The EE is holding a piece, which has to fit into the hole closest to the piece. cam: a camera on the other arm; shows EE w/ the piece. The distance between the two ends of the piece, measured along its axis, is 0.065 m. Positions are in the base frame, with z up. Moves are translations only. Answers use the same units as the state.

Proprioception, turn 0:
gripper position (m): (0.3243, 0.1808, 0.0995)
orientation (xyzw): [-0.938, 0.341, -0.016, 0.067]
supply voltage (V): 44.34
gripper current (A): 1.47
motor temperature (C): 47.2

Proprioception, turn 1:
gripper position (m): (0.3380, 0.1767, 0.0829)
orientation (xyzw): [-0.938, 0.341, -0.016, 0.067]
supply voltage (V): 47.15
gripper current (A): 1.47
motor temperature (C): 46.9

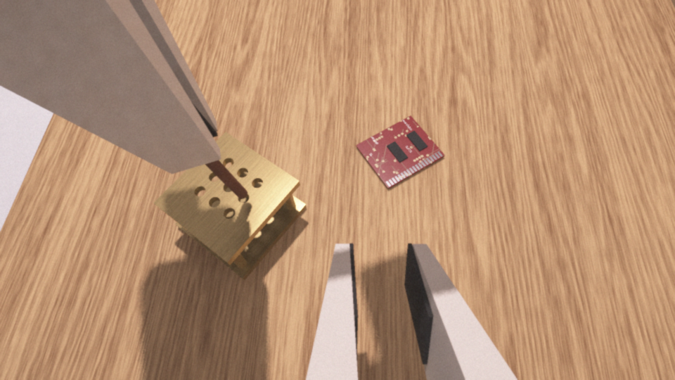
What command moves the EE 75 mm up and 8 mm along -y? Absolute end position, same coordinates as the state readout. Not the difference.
(0.3380, 0.1687, 0.1579)
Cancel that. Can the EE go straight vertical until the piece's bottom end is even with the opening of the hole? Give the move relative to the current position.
(0.0000, 0.0000, -0.0085)
